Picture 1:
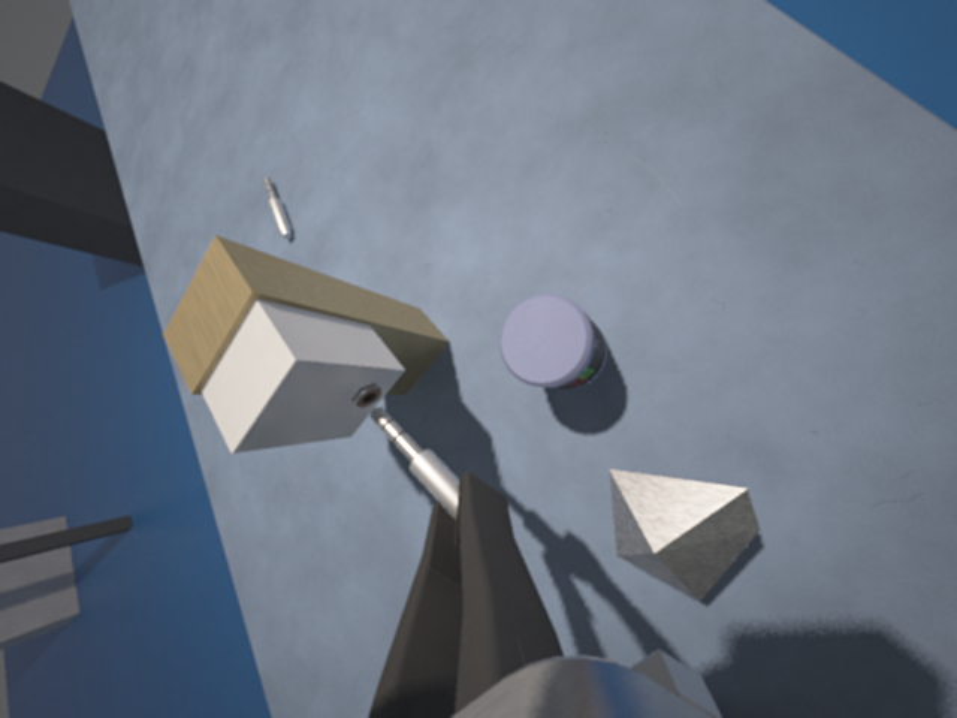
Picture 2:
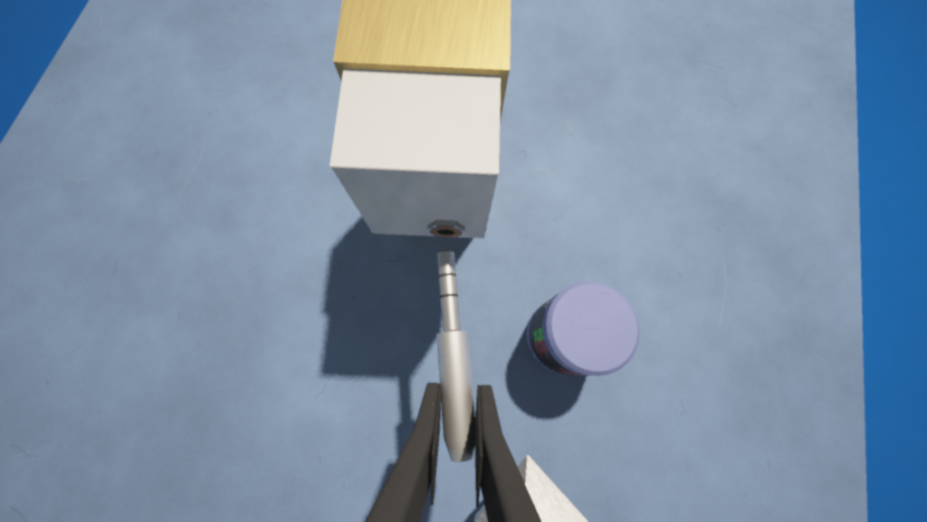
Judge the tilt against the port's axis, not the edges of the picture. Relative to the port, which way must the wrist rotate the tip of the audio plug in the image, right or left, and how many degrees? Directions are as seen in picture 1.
Right, 6 degrees
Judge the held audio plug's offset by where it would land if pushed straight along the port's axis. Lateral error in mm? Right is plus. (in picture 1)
-1.2 mm
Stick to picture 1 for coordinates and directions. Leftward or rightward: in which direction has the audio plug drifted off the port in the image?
Leftward
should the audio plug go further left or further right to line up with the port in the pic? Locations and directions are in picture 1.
further right
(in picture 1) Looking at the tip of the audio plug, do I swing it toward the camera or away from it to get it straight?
Toward
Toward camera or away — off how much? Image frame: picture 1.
2.4 mm toward the camera.
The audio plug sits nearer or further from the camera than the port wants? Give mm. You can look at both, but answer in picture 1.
Nearer, 2.4 mm.
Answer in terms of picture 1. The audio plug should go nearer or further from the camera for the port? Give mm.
Further, 2.4 mm.
